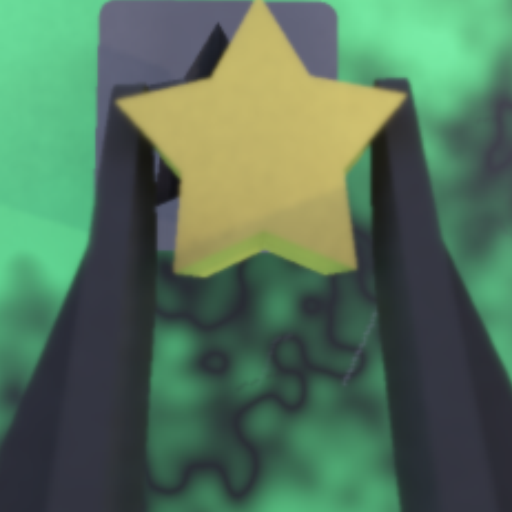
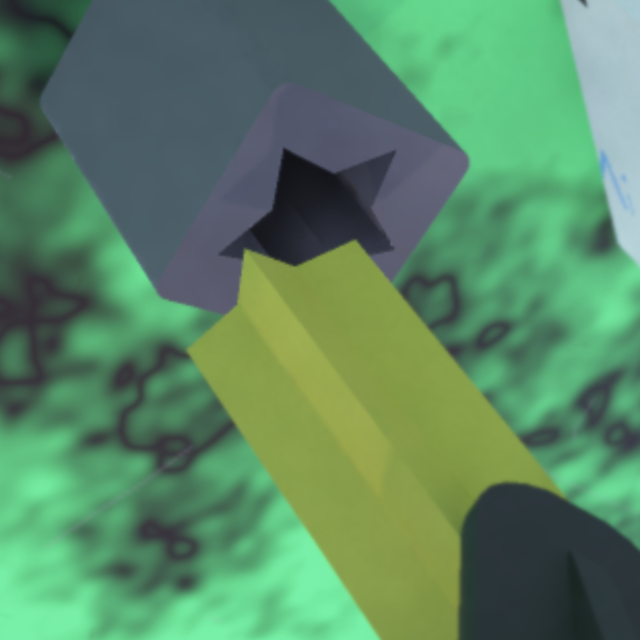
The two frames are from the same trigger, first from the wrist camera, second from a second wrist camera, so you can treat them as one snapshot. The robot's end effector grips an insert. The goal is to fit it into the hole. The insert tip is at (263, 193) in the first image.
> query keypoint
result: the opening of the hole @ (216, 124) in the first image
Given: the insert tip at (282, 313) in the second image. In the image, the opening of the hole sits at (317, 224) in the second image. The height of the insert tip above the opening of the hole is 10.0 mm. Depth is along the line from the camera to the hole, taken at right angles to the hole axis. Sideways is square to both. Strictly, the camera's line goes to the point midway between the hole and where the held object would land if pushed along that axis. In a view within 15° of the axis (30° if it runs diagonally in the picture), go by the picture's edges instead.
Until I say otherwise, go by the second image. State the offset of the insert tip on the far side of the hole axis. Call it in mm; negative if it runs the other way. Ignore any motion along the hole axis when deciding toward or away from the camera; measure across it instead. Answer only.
-4
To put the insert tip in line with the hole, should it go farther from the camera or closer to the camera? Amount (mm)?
4 mm farther
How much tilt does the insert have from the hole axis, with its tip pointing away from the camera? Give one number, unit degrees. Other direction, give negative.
-1.4
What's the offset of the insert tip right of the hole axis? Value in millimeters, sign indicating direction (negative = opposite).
-7
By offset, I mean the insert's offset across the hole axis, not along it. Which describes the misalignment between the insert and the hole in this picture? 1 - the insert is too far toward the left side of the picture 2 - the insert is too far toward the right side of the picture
1
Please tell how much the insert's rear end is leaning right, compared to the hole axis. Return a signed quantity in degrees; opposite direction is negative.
1.2
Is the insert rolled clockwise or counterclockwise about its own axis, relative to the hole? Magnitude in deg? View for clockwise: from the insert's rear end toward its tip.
2.1 degrees counterclockwise
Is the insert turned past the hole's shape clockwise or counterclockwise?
counterclockwise
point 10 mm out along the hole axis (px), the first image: (213, 117)
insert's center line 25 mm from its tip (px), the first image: (262, 175)
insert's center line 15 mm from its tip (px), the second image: (365, 426)
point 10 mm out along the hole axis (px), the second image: (366, 289)
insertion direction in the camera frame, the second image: [-0.48, -0.66, 0.58]
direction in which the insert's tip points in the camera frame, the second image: [-0.51, -0.66, 0.56]
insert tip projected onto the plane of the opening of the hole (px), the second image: (235, 246)
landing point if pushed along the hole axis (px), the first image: (262, 196)
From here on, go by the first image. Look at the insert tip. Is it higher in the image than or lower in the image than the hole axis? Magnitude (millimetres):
7 mm lower
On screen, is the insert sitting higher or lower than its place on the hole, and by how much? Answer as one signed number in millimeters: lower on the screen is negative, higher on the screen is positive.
-7 mm
